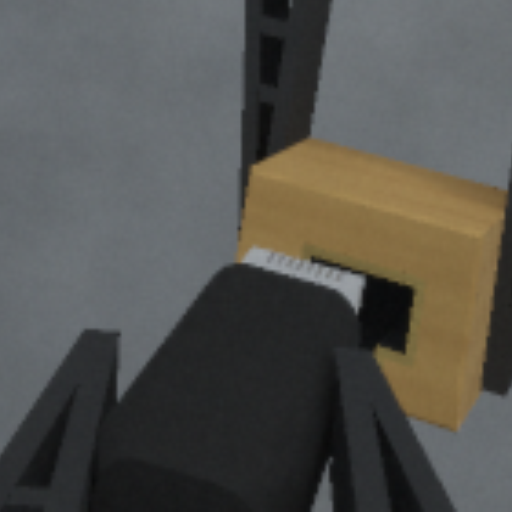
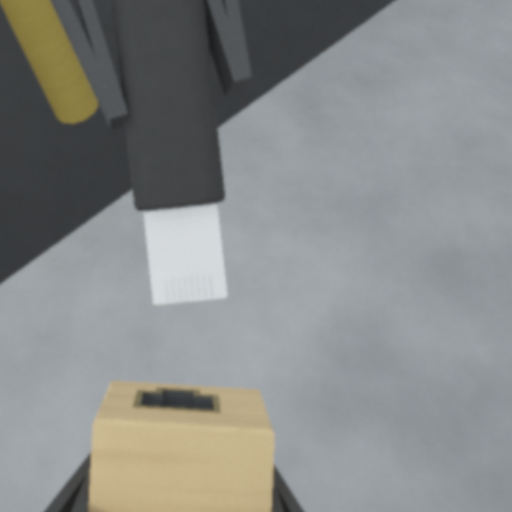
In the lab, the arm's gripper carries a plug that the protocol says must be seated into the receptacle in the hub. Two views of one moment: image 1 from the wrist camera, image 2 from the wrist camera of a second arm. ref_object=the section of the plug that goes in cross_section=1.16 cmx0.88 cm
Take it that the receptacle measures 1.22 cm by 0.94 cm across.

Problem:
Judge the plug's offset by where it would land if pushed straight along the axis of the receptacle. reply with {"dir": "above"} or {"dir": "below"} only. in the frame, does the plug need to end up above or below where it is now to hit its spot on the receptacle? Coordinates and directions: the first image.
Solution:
{"dir": "below"}
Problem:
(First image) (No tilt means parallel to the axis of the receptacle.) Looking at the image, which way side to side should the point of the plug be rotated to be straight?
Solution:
Right
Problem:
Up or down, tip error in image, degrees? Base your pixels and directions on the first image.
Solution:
Up 2°
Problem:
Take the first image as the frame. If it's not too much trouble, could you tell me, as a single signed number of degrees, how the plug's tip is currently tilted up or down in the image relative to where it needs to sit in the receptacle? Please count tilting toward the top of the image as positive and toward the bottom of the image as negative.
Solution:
+2°
